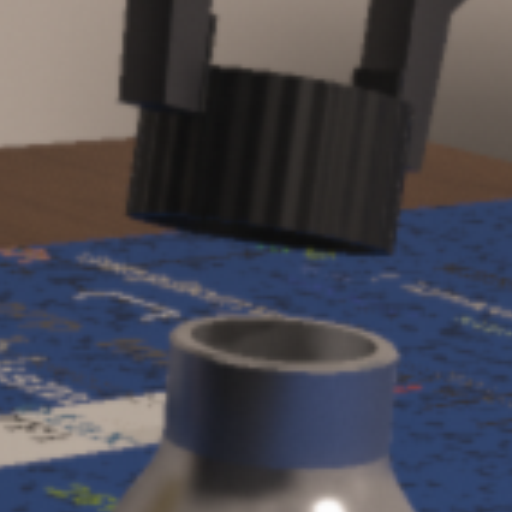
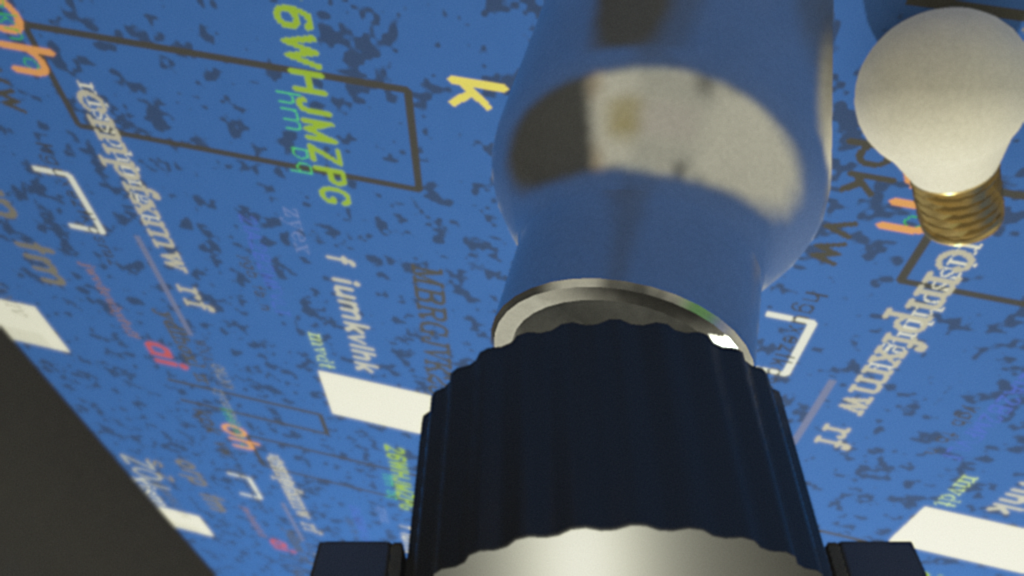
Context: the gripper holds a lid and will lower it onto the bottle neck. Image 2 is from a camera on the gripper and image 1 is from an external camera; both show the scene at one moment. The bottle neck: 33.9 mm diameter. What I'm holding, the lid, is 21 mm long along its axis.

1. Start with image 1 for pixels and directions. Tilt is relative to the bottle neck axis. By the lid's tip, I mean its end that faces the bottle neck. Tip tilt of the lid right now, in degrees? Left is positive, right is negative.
+3.6°
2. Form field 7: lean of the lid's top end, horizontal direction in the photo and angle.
Right, 3.6°
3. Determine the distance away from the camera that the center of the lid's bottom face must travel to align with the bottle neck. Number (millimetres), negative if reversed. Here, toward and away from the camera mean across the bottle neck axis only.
-4.7
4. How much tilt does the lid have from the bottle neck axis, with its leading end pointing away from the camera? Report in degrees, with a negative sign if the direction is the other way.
-15.2
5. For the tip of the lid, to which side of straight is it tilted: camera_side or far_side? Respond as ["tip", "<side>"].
["tip", "camera_side"]
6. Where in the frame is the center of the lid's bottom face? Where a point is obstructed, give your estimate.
[259, 234]
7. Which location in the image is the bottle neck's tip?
[284, 340]
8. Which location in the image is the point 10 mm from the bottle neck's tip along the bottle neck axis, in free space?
[289, 273]
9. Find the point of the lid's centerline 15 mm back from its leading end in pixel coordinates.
[273, 133]
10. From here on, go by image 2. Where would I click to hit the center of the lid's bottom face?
[600, 442]
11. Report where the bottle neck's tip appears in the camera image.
[617, 367]
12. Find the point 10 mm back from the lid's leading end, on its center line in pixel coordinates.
[607, 523]
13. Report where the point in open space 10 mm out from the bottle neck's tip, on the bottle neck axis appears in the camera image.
[603, 435]
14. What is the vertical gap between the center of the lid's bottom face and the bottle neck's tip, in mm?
14.4
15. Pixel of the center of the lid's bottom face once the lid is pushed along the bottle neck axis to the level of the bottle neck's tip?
[621, 338]
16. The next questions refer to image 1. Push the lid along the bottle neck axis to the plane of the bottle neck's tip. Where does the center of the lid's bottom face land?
[252, 330]
